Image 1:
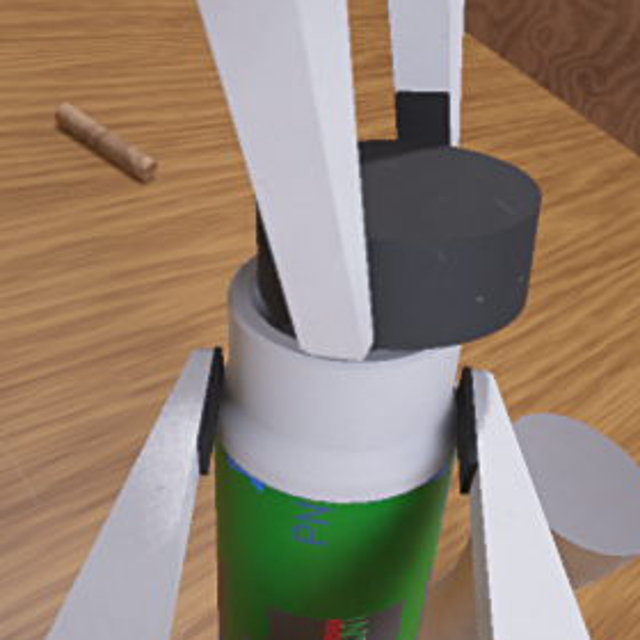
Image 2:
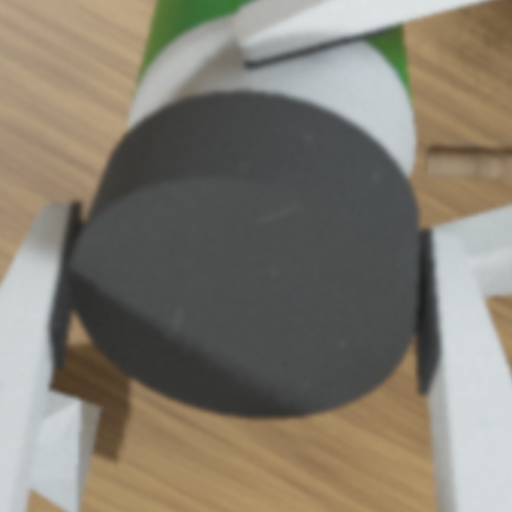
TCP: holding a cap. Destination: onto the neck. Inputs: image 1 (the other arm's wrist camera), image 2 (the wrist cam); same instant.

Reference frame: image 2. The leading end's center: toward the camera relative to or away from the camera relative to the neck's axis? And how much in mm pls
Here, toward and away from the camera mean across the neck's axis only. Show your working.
Image 2: leading end at (258, 219), neck at (264, 244)
Image 1: leading end at (391, 282), neck at (348, 291)
Let g be the gap along the axis, d the offset away from image 2's camera, and s the offset to the right in image 2
s ≈ -1.0 mm
In image 2 it looks -3.5 mm out along the axis: 0.64 g + 0.77 d = -3.5
In image 1 it looks 7.2 mm across the axis (right is positive): -0.97 d - 0.25 s = 7.2
Solving: g = 3.2 mm, d = -7.2 mm
Answer: Toward, 7.2 mm

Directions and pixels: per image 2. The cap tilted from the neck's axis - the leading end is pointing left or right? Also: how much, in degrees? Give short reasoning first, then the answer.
Leading end at (258, 219)
10 mm back along its center line: (248, 269)
If it were straight, that would be at (255, 266)
The difference has a component of 6.8 px left
At about 7.51 px/mm, that's 6.8 / 7.51 = 0.9 mm
Its rear end leans asin(0.9 / 10) = 5° that way, so its leading end points right
Answer: Right, 5°

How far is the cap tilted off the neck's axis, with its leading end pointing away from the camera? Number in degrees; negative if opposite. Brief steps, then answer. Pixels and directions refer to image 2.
Leading end at (258, 219)
10 mm back along its center line: (248, 269)
If it were straight, that would be at (255, 266)
The difference has a component of 4.2 px away from the camera
At about 5.66 px/mm, that's 4.2 / 5.66 = 0.7 mm
Its rear end leans asin(0.7 / 10) = 4° that way, so its leading end points toward the camera
Answer: -4

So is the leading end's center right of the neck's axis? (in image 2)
No
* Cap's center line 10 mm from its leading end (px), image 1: (394, 227)
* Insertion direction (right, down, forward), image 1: [-0.07, 0.81, 0.59]
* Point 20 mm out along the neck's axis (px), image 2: (257, 341)
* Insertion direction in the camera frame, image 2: [0.04, -0.63, 0.78]
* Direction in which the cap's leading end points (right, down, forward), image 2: [0.14, -0.68, 0.72]
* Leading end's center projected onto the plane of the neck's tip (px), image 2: (259, 205)
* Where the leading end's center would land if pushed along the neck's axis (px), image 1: (389, 297)

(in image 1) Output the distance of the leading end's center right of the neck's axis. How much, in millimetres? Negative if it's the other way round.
7.2

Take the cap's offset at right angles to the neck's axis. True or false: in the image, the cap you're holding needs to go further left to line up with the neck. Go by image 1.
True
